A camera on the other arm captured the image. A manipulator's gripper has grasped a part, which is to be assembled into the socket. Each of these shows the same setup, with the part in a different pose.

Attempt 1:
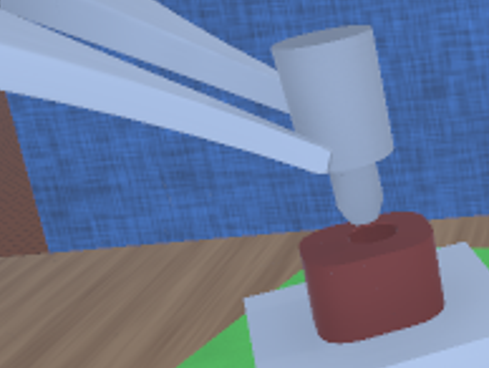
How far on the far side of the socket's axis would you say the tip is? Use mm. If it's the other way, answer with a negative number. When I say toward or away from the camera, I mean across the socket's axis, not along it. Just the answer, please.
-6.0
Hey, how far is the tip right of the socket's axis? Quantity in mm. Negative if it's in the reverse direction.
-1.4
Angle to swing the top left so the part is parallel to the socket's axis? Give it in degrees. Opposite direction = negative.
-3
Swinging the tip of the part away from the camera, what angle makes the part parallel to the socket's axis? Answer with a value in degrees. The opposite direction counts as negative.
2
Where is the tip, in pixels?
[364, 219]
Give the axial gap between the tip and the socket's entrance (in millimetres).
6.2 mm

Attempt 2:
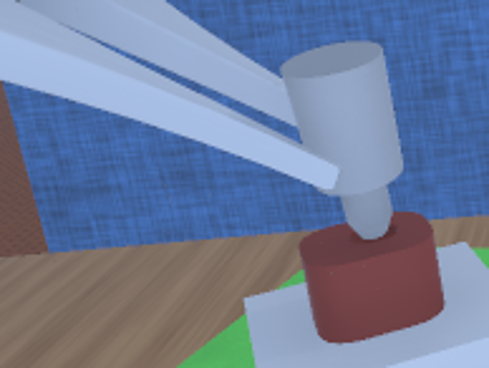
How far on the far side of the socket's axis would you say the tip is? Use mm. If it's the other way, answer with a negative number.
-4.4
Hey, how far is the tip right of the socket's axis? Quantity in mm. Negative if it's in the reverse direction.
0.2
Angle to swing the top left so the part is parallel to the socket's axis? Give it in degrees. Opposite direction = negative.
-3
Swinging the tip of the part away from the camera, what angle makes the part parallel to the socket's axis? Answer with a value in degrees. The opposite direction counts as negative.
-6
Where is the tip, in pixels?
[373, 232]
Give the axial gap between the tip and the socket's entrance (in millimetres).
1.8 mm

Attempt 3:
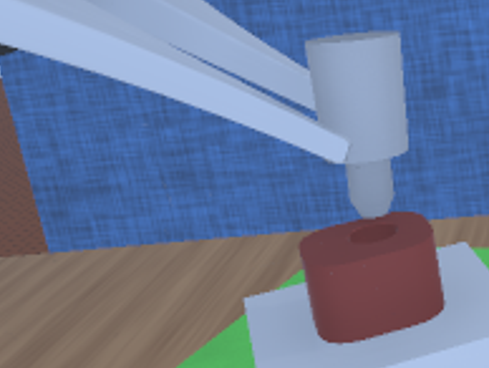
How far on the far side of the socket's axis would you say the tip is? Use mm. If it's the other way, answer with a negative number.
6.5
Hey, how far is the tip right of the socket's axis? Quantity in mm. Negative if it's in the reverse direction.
1.2
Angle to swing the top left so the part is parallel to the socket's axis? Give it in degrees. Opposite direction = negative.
3
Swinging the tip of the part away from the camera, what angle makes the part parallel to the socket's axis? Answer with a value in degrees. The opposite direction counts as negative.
5
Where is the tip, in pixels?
[374, 214]
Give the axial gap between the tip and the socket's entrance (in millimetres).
2.5 mm

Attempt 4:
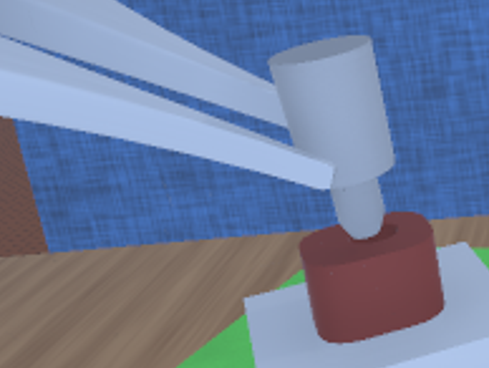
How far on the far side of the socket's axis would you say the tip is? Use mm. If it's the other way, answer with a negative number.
-10.2
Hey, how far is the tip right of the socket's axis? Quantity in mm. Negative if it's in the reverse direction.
-1.6
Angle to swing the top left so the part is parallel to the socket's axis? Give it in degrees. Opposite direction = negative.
-4
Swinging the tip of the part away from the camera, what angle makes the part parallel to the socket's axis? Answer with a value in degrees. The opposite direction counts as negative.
0
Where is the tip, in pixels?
[366, 232]
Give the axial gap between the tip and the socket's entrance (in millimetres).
4.3 mm

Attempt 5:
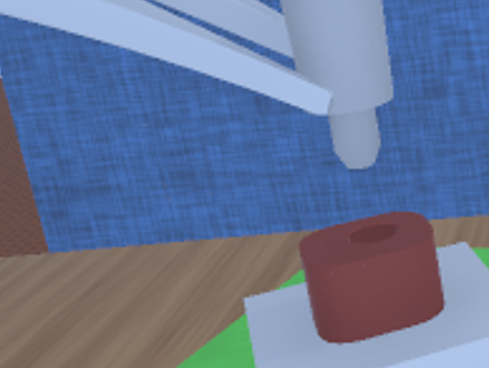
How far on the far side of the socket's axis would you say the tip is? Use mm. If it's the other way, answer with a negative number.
0.0
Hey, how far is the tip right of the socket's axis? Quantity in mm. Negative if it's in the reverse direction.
0.0
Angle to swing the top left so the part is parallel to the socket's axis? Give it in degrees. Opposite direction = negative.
0
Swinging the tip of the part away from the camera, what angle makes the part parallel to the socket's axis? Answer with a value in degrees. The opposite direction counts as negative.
0
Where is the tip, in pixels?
[360, 164]
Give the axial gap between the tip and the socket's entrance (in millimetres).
18.6 mm

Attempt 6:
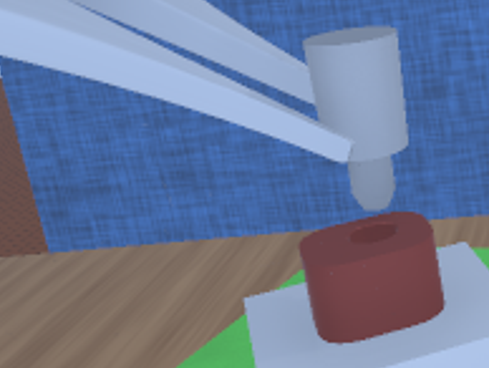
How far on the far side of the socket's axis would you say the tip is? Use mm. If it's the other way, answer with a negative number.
12.7
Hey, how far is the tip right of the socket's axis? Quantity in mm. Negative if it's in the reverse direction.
2.1
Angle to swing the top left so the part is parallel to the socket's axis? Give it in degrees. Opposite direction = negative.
1
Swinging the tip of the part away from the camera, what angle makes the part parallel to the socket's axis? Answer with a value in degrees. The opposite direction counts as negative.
0
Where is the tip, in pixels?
[376, 206]
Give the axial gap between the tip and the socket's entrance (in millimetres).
2.3 mm

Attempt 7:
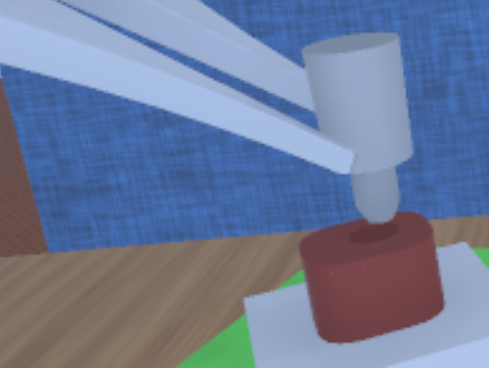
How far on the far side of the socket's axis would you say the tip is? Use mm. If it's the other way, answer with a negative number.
3.3
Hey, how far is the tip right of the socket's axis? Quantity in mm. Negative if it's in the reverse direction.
2.6
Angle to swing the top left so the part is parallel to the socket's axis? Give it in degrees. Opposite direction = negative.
0
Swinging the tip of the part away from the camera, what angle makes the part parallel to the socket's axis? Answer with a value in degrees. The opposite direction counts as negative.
0
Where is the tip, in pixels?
[380, 218]
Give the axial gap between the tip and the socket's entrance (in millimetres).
2.2 mm

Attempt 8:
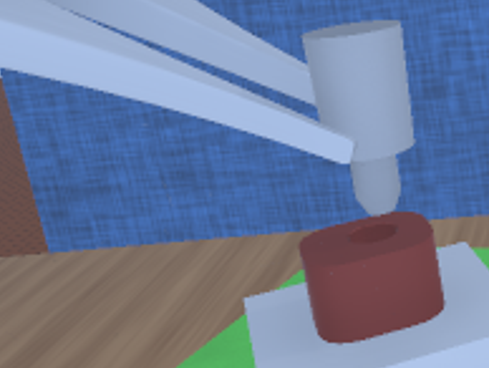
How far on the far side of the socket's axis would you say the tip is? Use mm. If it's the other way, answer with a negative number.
-1.7
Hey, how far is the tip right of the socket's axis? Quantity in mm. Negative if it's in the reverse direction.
3.0
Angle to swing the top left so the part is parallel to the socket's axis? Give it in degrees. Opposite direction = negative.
0
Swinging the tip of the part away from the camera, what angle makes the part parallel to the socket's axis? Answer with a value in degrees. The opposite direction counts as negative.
2
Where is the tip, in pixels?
[381, 210]
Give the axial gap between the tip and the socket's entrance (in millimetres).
6.2 mm
